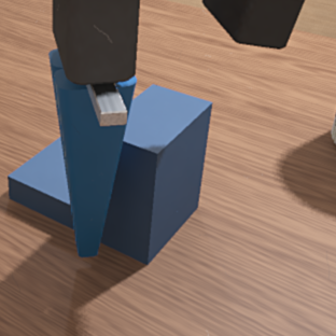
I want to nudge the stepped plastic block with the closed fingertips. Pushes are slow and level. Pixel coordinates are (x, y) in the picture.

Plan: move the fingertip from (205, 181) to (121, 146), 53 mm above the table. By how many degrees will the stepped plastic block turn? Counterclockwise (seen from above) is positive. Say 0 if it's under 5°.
-21
